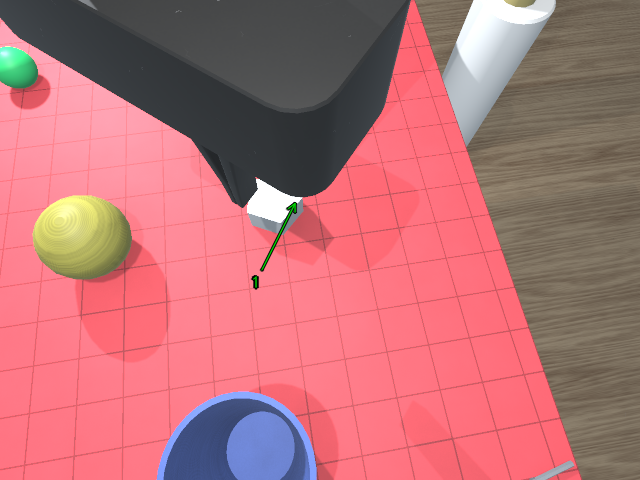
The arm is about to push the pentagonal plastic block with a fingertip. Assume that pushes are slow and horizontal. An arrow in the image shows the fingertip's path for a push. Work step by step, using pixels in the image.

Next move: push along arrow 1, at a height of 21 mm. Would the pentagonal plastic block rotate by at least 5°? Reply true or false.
Center of mass: [274, 204]
Path: [261, 269] to [295, 203]
Looking along the push, its line passes 19 mm right of the center of mass.
Pushing on the right turns it counterclockwise.
Answer: true
